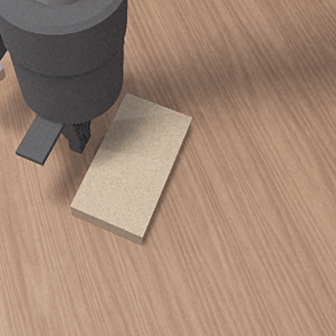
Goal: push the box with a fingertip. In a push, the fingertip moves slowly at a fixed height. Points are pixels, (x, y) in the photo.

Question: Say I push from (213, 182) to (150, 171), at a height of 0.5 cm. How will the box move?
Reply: It slides along with almost no turn.
